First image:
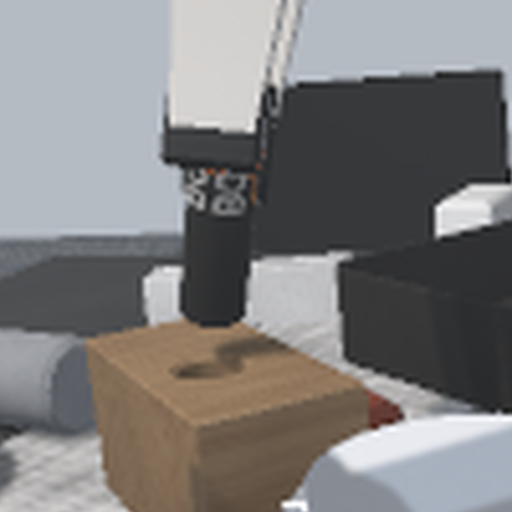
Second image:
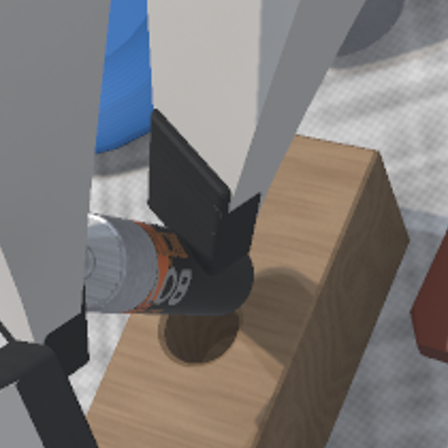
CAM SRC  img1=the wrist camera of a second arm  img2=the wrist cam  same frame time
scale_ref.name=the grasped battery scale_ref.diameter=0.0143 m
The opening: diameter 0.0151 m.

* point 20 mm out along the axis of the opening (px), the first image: (199, 272)
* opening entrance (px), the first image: (210, 366)
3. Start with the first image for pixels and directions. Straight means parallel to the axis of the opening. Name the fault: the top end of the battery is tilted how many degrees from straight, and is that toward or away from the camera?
21 degrees toward the camera
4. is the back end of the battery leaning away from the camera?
no
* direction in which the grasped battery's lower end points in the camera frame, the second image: [0.45, -0.12, 0.88]
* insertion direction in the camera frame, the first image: [0.11, 0.97, 0.20]
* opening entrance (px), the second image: (199, 325)
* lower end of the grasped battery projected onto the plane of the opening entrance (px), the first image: (217, 354)
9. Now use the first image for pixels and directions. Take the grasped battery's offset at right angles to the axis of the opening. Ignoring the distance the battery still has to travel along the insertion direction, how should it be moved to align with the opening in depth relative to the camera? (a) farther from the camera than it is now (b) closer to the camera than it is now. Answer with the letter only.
b
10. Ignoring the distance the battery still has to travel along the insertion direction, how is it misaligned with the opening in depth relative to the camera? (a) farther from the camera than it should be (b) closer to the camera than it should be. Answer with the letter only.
a
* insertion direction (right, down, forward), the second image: [0.36, 0.26, 0.90]
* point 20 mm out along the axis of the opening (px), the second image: (163, 281)
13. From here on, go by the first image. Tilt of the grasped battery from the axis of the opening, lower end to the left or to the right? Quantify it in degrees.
10° left
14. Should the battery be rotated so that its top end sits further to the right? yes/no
no
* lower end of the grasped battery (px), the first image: (212, 310)
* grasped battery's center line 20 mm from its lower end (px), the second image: (171, 271)
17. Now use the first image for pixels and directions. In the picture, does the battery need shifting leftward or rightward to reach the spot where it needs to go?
It needs shifting leftward.
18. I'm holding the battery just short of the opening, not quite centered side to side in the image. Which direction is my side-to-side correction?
Leftward.
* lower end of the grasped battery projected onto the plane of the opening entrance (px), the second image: (233, 298)
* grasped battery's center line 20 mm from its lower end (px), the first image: (219, 228)
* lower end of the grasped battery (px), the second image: (218, 276)
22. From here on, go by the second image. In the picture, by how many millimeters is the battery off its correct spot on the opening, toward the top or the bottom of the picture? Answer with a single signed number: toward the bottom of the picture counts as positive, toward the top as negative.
-4.4 mm
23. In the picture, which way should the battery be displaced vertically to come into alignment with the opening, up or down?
Down
